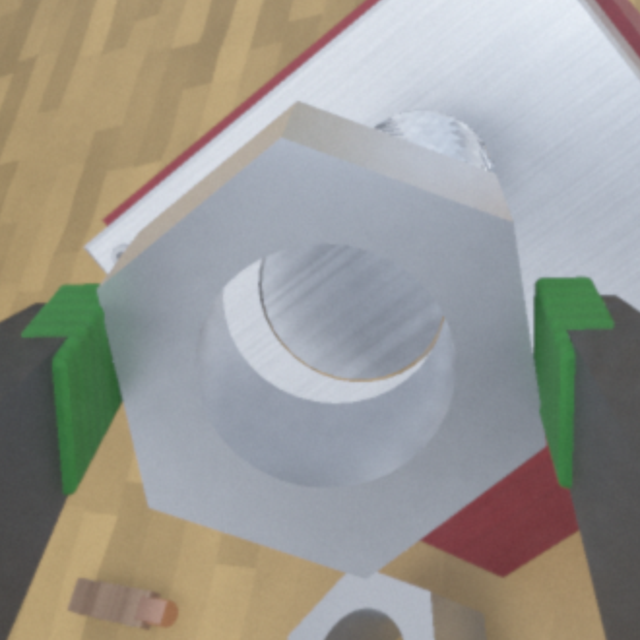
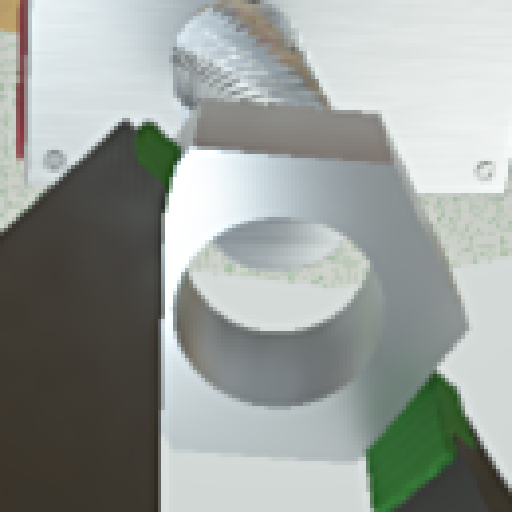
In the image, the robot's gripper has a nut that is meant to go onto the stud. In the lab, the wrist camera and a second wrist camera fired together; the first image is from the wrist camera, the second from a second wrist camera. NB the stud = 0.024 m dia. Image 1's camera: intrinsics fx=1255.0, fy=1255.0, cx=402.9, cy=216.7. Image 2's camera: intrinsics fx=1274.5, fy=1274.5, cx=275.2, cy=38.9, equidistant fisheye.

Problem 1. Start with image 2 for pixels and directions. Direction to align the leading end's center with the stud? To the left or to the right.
right
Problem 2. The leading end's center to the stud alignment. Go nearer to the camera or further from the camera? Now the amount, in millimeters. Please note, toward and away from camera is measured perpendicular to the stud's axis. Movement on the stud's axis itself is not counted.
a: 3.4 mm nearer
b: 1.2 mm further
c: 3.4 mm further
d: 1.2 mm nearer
d
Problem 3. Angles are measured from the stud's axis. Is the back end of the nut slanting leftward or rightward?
It slants leftward.
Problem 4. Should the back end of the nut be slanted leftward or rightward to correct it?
It should be slanted rightward.
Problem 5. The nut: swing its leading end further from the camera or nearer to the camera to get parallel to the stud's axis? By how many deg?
nearer, 8°
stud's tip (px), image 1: (352, 292)
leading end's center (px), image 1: (335, 299)
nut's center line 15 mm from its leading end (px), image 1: (328, 348)
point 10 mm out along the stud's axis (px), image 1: (333, 322)
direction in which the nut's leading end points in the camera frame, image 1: [-0.01, -0.25, 0.97]
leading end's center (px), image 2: (278, 247)
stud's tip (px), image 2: (281, 201)
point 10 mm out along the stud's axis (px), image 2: (292, 236)
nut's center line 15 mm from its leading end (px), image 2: (278, 295)
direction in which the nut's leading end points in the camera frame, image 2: [0.00, -0.23, 0.97]
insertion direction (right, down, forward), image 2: [-0.14, -0.33, 0.93]
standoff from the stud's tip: 9.6 mm
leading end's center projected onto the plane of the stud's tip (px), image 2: (268, 213)
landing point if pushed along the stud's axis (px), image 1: (353, 272)
